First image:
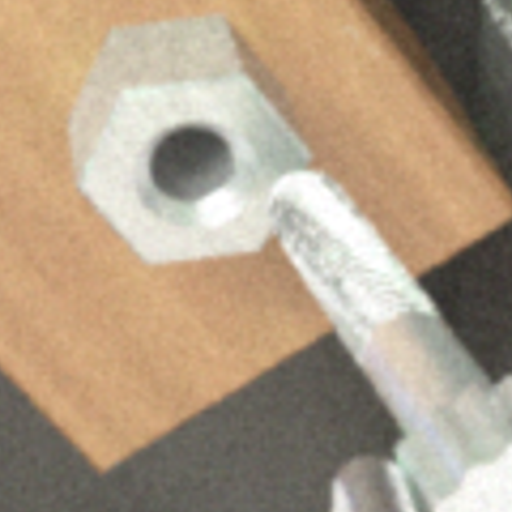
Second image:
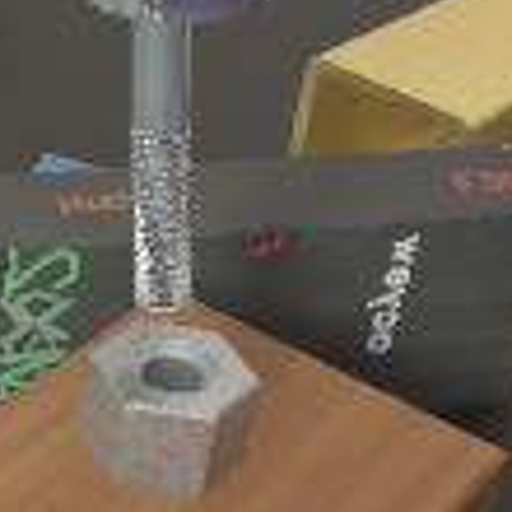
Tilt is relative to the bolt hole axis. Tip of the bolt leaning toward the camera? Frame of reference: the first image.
No
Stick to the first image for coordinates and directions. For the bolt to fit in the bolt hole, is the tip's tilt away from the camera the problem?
Yes
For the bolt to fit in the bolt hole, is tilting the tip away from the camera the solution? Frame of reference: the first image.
No
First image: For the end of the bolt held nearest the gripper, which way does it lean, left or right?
right
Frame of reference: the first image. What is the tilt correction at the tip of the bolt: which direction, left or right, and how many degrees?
Right, 8°
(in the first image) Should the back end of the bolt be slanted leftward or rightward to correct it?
It should be slanted leftward.
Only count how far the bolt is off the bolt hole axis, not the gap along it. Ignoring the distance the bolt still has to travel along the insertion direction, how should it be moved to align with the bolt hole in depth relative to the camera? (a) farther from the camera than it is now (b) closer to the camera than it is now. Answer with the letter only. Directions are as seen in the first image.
b
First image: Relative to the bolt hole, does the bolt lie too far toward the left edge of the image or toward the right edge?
It lies too far toward the right edge.
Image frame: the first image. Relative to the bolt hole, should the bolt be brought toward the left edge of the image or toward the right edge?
It should be brought toward the left edge.
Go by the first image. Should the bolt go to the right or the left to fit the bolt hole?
It should go to the left.
